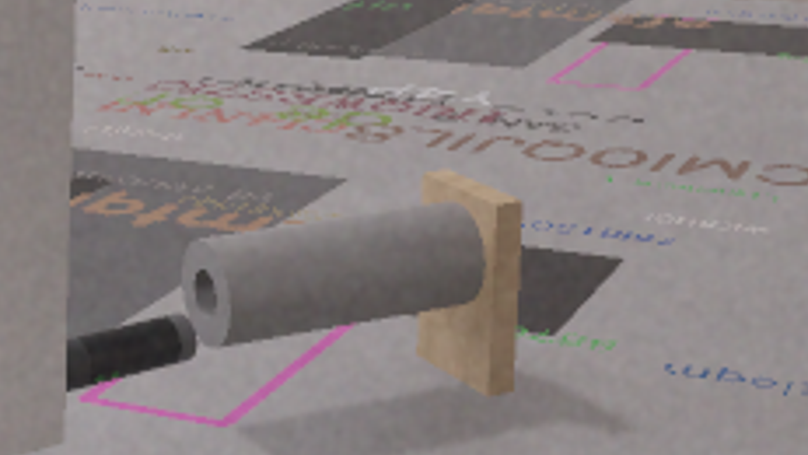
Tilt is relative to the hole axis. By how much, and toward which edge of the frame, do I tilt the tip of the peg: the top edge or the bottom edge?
3° toward the bottom edge
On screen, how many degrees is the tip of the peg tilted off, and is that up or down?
3°, up
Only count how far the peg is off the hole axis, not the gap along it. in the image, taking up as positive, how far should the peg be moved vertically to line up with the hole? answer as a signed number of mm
+6.2 mm
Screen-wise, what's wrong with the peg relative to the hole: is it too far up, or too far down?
It's too far down on the screen.
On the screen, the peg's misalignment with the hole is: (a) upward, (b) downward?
(b) downward
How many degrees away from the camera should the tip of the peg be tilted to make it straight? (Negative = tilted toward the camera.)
-9°
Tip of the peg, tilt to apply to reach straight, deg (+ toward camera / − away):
9°
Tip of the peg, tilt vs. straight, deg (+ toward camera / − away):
-9°
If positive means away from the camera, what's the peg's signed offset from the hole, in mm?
-8.1 mm
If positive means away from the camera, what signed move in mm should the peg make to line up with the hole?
+8.1 mm
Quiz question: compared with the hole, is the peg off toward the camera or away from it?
Toward it
